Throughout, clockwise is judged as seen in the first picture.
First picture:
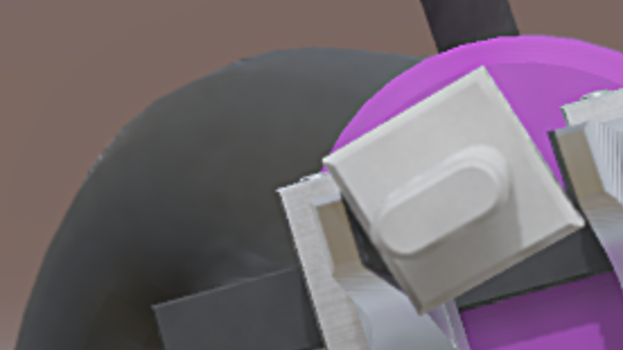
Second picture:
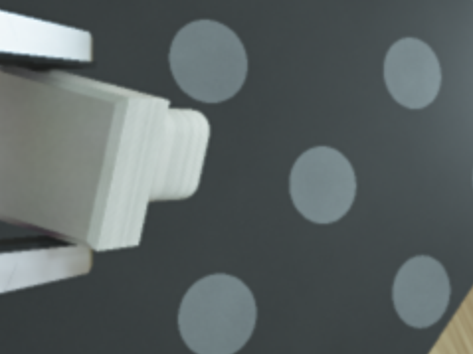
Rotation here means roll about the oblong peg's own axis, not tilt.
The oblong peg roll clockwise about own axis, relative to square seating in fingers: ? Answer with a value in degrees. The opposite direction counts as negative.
-13.8
